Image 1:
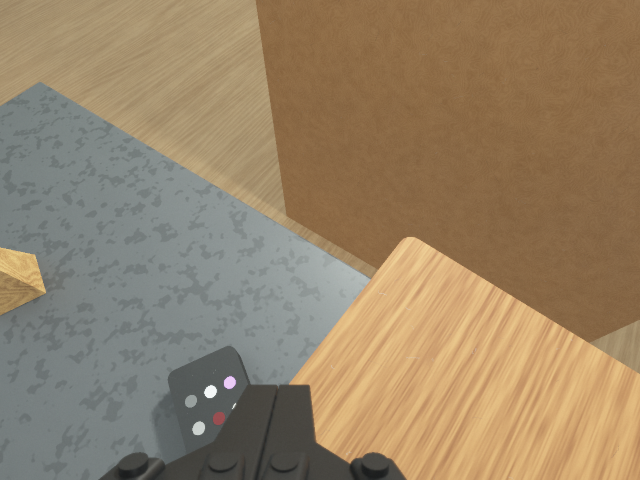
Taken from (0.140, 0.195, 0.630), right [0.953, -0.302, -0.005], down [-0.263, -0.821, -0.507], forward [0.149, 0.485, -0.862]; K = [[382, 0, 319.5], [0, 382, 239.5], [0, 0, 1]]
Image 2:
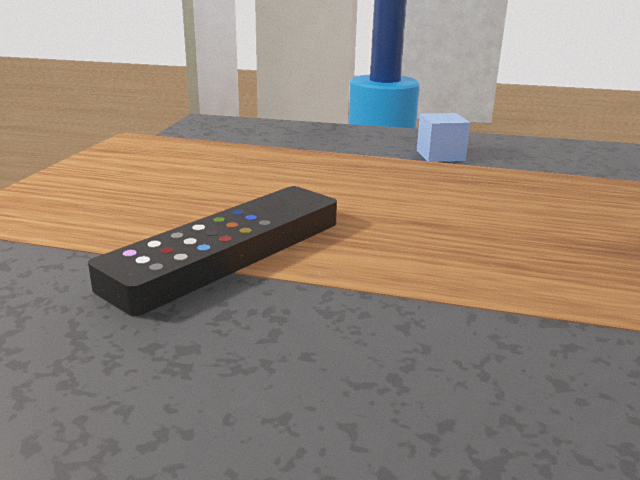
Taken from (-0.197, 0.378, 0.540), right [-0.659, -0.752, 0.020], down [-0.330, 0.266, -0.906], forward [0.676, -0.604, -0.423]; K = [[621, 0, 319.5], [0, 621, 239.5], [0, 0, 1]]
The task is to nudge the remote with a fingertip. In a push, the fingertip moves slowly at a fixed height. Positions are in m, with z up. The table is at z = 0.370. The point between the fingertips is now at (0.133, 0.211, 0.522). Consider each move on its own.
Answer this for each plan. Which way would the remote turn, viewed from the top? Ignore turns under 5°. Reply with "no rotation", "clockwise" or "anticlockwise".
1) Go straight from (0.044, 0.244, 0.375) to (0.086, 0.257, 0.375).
clockwise
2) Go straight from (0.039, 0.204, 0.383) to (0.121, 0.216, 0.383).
clockwise
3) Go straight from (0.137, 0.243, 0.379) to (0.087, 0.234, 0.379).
anticlockwise
